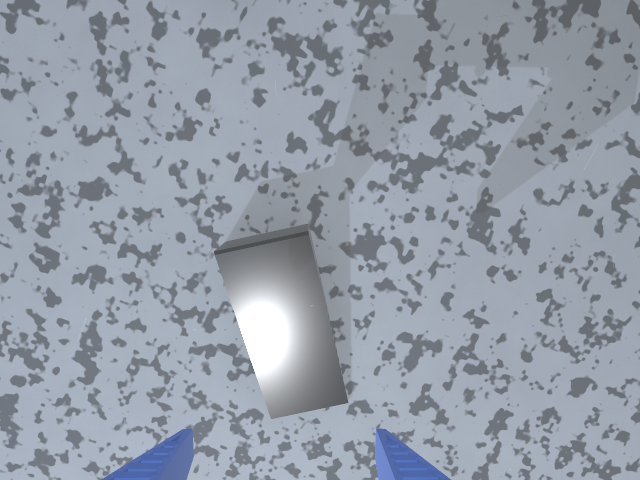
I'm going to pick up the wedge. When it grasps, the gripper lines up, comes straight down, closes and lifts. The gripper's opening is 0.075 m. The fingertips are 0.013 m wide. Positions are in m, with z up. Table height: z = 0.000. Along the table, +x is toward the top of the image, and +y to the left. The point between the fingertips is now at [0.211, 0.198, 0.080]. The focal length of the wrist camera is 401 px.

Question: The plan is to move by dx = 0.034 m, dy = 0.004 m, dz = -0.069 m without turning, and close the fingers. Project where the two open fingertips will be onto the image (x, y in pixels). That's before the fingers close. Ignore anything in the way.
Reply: [218, 307] and [351, 308]

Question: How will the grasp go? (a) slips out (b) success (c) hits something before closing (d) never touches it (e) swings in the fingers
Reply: b
